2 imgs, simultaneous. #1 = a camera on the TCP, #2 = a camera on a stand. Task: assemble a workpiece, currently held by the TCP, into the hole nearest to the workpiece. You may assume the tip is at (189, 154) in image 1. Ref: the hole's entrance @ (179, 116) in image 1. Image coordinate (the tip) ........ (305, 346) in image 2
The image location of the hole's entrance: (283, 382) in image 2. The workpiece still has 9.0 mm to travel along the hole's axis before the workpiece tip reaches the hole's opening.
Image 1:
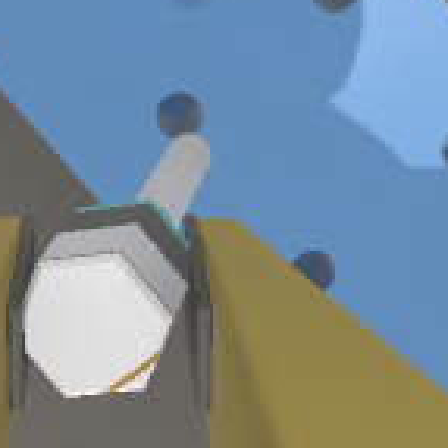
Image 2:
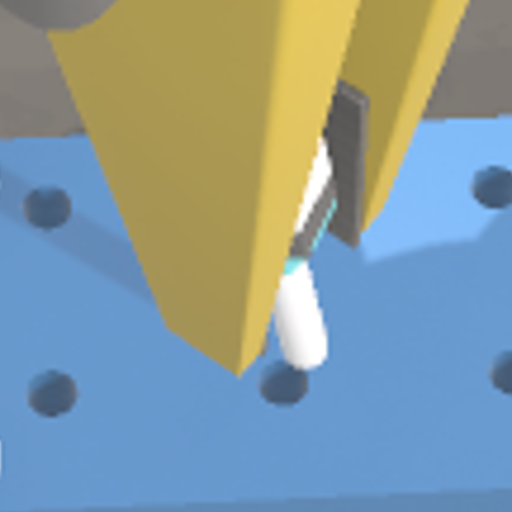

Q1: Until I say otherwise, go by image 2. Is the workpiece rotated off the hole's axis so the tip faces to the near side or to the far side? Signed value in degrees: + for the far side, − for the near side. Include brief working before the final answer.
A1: If it were straight, the workpiece would be seen about 28° from end-on
It's seen about 20° from end-on
Its rear end leans 28 - 20 = 8° to the near side, so its tip points to the far side
Answer: 8
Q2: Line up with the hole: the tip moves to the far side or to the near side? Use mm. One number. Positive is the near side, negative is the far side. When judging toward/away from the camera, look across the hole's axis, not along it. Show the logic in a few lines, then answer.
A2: Image 2: tip at (305, 346), hole at (283, 382)
Image 1: tip at (189, 154), hole at (179, 116)
Let g be the gap along the axis, d the offset away from image 2's camera, and s the offset to the right in image 2
s ≈ 2.0 mm
In image 2 it looks 3.5 mm out along the axis: 0.46 g + 0.89 d - 0.01 s = 3.5
In image 1 it looks 0.3 mm across the axis (right is positive): 0.91 d + 0.42 s = 0.3
Solving: g = 8.8 mm, d = -0.6 mm
Answer: -0.6
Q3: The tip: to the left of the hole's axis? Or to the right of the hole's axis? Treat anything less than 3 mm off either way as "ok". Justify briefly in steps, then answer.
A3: Tip at (305, 346), hole at (283, 382)
Gap along the axis ≈ 9.0 mm
Pushed straight in, it lands at (303, 389)
Its miss has a component of 20.4 px right
Scale that way ≈ 10.04 px/mm
Offset = 20.4 / 10.04 = 2.0 mm
Answer: ok
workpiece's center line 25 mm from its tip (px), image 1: (149, 224)
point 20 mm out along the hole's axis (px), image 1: (187, 161)
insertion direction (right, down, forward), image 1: [0.00, -0.25, 0.97]
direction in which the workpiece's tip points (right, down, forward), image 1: [0.18, -0.25, 0.95]
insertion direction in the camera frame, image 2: [0.00, 0.53, 0.85]
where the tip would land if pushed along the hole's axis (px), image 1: (185, 134)
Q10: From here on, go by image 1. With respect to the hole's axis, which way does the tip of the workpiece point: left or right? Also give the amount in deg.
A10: 11° right
